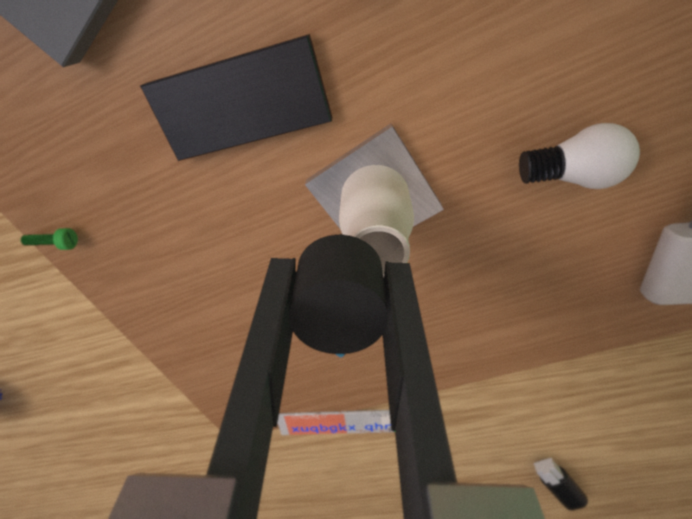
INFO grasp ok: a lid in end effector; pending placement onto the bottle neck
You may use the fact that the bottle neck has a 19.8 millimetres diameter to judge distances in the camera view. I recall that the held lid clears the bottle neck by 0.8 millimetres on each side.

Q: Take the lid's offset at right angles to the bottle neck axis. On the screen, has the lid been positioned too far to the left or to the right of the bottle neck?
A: It has been positioned too far to the left.

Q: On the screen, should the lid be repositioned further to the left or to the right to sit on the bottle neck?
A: It should be repositioned further to the right.

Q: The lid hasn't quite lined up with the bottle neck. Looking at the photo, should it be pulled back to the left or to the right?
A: It should be pulled back to the right.

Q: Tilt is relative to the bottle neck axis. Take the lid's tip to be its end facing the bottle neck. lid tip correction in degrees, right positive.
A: 2

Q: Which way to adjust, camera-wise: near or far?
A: Near.

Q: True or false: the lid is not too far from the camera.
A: False
